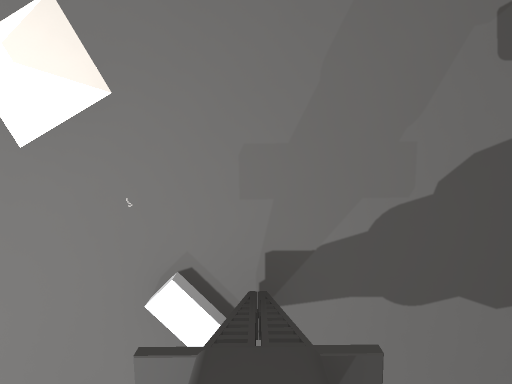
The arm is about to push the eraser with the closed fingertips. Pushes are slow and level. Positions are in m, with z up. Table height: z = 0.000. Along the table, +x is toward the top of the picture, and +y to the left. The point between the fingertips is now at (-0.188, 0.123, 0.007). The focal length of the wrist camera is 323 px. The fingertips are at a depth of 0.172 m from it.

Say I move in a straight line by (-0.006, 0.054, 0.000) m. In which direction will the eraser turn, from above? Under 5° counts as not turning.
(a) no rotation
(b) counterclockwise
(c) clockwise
b

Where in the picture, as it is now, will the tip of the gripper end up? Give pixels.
(156, 315)

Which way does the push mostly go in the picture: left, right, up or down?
left

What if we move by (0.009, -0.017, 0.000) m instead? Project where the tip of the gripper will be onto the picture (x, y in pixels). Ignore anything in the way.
(290, 288)
